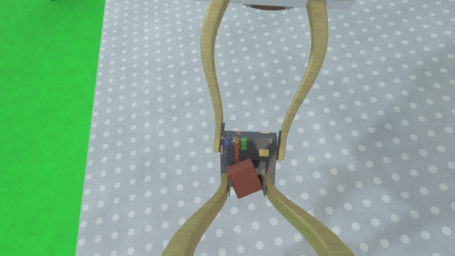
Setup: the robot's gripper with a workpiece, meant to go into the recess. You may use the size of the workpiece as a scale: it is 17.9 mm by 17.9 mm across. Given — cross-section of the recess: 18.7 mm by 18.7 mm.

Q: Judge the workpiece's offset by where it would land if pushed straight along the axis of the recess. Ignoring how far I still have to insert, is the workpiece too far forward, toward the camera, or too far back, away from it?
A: It's too far back.
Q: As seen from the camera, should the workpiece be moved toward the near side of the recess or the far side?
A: near
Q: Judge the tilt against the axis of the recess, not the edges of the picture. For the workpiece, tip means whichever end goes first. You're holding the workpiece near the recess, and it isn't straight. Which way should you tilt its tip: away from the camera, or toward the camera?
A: toward
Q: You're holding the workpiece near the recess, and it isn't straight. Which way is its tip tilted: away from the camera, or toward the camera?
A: away
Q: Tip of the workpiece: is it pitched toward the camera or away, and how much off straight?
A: Away, 13°
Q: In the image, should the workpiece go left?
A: No
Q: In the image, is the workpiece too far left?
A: Yes
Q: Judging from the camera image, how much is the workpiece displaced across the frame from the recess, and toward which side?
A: 7.9 mm toward the left
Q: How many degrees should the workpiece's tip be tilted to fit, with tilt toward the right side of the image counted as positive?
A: 6°
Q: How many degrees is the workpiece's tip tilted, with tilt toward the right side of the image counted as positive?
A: -6°
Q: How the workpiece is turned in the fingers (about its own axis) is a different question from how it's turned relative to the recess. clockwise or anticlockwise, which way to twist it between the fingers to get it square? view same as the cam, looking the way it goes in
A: clockwise
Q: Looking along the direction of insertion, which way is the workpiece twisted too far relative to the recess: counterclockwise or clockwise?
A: counterclockwise
